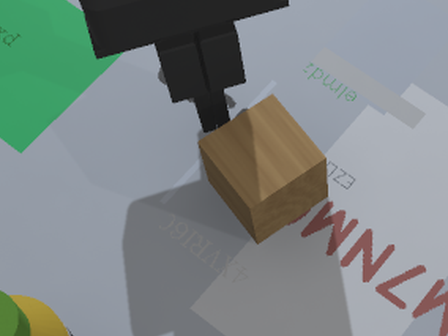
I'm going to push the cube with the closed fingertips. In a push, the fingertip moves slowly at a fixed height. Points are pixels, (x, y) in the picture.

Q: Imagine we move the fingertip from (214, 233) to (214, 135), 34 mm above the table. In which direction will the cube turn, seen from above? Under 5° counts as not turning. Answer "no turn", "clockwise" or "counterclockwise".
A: clockwise
